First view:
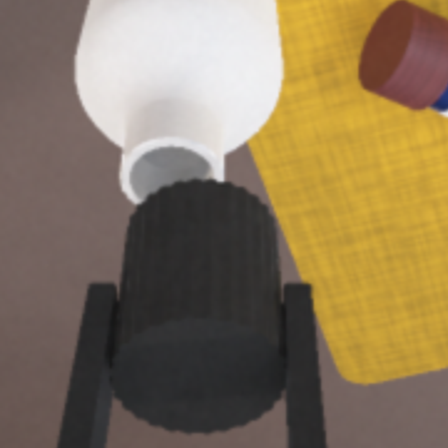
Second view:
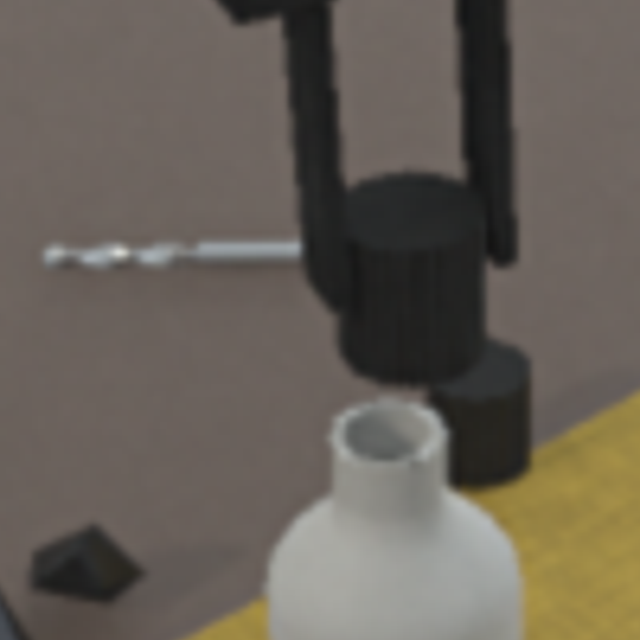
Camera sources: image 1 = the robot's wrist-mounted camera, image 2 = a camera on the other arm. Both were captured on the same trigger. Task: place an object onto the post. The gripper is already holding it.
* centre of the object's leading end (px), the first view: [202, 235]
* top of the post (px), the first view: [172, 179]
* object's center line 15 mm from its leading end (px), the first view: [200, 327]
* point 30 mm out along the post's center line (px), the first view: [160, 352]
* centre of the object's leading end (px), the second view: [412, 345]
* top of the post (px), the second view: [387, 432]
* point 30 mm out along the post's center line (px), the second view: [379, 251]
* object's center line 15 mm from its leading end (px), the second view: [409, 253]
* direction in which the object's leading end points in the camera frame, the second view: [0.04, 0.88, 0.48]
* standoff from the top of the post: 12.6 mm
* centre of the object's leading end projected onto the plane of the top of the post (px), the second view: [415, 419]
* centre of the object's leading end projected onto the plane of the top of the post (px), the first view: [203, 172]
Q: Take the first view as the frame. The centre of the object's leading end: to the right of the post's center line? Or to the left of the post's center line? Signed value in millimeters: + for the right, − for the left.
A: 4.7
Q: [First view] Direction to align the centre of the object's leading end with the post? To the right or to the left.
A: left
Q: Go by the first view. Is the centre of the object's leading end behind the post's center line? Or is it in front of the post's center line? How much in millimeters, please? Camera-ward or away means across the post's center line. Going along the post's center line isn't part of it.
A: 1.6 mm in front
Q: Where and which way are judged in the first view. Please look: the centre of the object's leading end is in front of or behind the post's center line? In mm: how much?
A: 1.6 mm in front
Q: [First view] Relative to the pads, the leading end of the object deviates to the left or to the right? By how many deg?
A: 1° left
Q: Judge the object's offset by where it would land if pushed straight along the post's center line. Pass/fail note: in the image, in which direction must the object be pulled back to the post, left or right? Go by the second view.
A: Left
